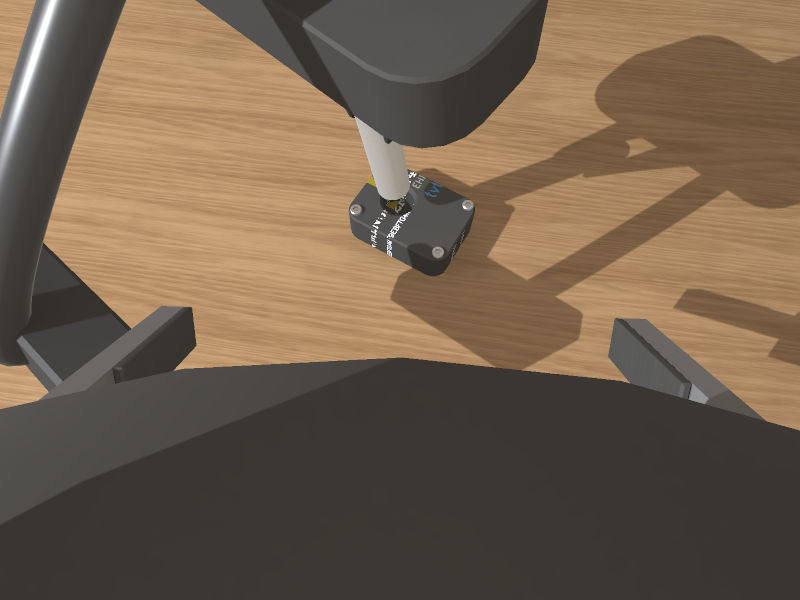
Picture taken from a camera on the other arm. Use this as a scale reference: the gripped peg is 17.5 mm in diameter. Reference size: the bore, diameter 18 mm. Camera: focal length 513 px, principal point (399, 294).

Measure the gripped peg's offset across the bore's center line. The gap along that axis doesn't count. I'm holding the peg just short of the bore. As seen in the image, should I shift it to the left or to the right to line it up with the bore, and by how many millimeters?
To the right, 2.9 mm
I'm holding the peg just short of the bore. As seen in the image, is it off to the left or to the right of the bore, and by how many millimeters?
To the left, 2.9 mm
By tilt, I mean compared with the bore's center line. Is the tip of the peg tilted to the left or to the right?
The tip is tilted to the right.
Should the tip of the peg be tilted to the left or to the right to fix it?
The tip should be tilted to the left.
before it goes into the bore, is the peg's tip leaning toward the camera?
no
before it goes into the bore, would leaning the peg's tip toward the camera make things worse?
no
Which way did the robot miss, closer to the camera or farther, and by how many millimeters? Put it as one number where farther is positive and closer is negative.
-5.6 mm
